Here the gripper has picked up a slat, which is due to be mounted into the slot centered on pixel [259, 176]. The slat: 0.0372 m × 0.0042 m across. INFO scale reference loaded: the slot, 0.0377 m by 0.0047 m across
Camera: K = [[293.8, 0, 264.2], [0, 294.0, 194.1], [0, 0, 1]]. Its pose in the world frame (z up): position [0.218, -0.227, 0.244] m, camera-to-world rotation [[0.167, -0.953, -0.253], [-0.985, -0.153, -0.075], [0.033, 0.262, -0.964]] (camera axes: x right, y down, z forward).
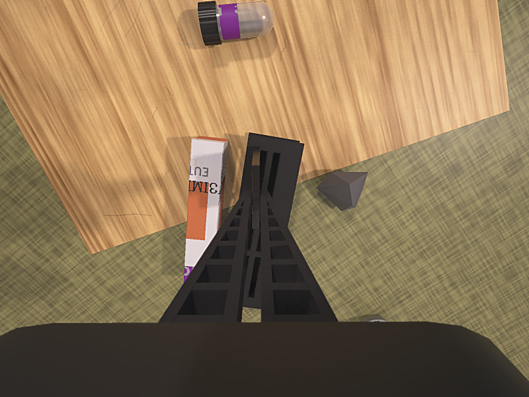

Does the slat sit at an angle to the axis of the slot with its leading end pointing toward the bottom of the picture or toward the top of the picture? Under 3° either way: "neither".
up
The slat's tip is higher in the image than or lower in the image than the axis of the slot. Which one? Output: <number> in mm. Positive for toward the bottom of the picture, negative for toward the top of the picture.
-4
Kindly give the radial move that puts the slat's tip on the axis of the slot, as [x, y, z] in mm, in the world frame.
[-3.4, -2.6, 0.0]
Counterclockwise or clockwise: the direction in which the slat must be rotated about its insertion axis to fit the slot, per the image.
clockwise
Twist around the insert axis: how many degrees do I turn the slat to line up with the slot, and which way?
9°, clockwise
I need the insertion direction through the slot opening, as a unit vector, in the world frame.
[0.00, 0.00, -1.00]
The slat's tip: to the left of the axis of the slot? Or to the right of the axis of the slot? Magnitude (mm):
left, 2 mm
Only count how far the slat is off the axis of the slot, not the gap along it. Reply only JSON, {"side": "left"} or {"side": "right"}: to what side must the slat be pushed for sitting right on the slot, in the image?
{"side": "right"}
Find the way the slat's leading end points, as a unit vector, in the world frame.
[0.07, -0.01, -1.00]
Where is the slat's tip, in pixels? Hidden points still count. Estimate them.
[257, 171]
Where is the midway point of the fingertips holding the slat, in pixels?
[256, 194]
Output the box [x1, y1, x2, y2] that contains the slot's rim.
[252, 150, 267, 200]
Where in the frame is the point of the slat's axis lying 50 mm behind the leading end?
[255, 193]
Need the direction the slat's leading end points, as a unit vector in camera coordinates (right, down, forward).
[-0.01, -0.33, 0.95]
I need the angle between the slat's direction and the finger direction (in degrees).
0°
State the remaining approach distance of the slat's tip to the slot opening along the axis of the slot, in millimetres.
Unclear from nearly end-on: about 0 to 13 mm. A side view would settle it.
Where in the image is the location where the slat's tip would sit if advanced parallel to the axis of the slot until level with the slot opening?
[257, 171]
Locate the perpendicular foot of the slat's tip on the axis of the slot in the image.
[259, 176]
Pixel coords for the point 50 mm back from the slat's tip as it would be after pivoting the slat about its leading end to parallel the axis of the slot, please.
[257, 188]
